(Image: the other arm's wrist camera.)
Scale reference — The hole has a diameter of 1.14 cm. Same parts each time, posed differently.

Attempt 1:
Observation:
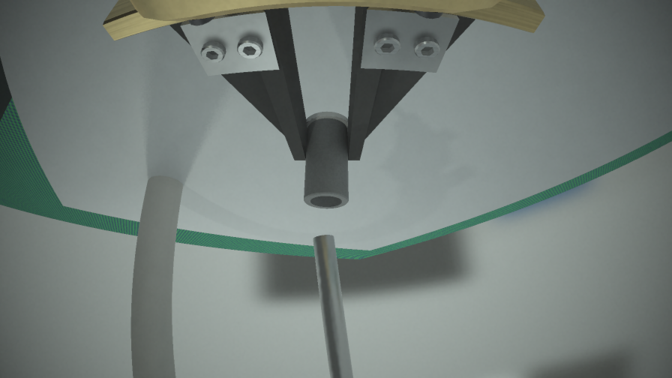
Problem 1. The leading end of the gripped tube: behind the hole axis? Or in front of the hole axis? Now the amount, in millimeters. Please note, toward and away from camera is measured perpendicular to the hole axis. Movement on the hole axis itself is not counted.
Behind, 0.8 mm
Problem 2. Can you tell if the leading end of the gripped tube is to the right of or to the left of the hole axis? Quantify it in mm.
Left, 0.8 mm
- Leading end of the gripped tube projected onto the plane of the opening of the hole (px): (324, 202)

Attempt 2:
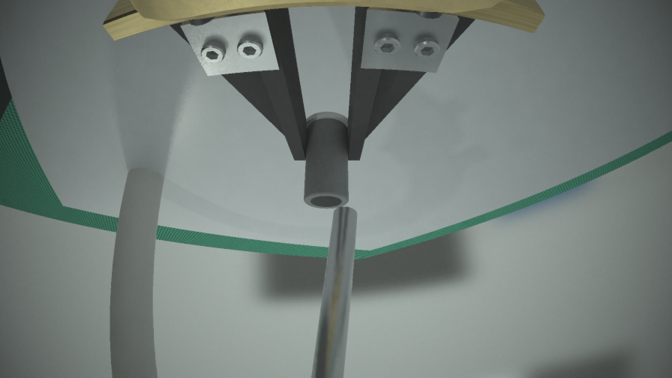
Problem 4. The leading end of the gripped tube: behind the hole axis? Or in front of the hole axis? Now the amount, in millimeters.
In front, 13.2 mm
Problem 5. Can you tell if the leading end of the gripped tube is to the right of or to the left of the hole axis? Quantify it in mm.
Right, 6.4 mm
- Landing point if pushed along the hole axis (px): (345, 187)

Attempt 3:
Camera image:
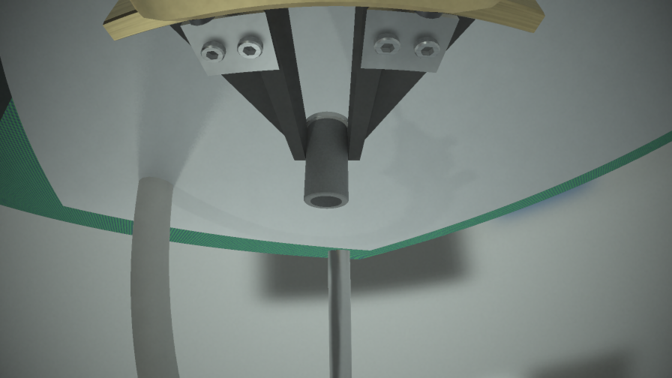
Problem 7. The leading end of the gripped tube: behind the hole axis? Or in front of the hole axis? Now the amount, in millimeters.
In front, 0.9 mm
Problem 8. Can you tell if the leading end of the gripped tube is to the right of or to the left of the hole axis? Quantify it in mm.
Right, 4.5 mm
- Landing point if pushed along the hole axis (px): (338, 201)

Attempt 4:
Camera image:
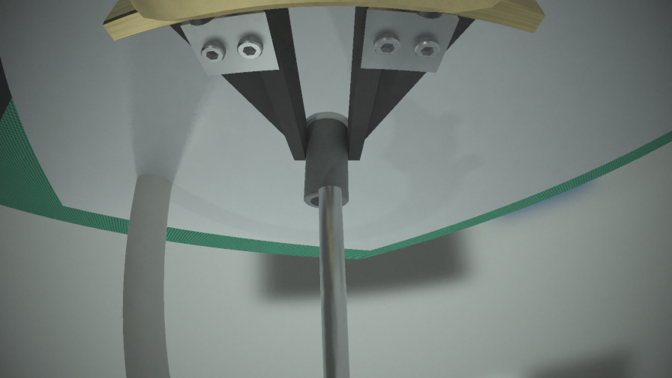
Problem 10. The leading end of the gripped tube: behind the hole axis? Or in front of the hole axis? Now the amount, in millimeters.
In front, 11.4 mm
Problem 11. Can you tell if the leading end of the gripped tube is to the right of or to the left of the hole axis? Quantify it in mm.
Right, 1.2 mm
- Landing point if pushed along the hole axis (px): (329, 189)

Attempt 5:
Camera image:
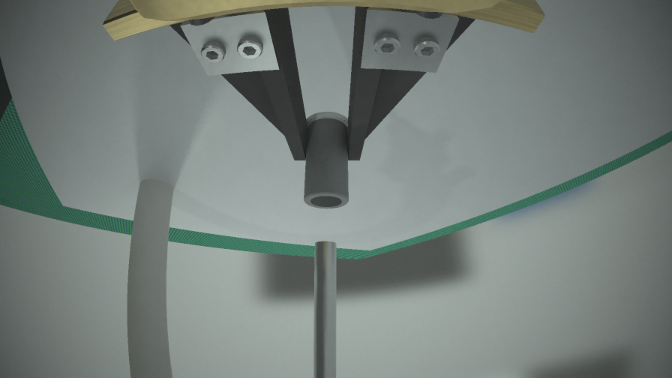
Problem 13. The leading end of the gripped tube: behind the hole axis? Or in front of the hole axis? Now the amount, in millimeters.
0.0 mm
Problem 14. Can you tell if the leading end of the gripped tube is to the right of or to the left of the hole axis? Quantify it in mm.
0.0 mm
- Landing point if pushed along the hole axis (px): (326, 201)

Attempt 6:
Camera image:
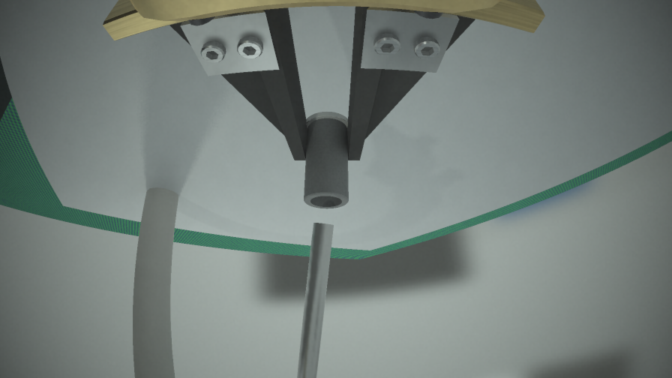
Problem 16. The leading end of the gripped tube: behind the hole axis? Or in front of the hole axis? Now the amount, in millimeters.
Behind, 2.7 mm
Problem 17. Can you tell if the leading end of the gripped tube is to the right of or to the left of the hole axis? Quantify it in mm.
Left, 0.8 mm
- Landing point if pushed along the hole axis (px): (323, 204)

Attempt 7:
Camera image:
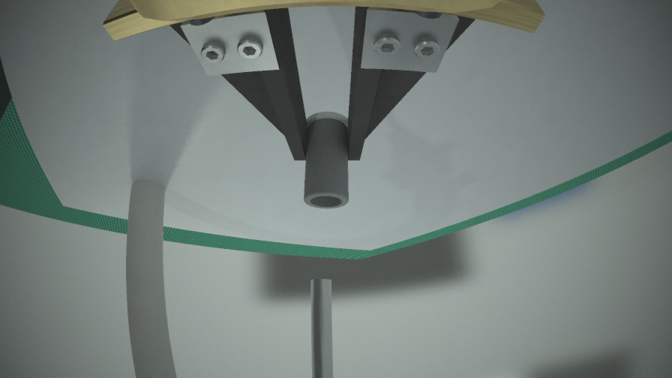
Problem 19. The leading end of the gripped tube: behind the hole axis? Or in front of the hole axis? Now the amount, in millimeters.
Behind, 7.2 mm
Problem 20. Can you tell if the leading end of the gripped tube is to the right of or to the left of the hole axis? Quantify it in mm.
Left, 1.5 mm
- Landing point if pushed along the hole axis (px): (322, 208)

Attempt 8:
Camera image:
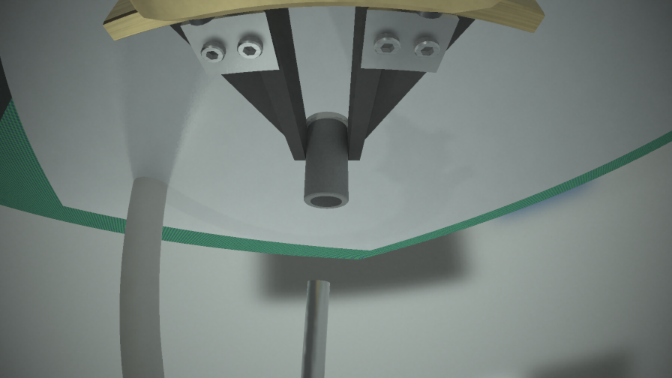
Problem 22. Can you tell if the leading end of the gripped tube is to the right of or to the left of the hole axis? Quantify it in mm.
Left, 2.1 mm
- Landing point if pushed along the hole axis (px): (320, 201)
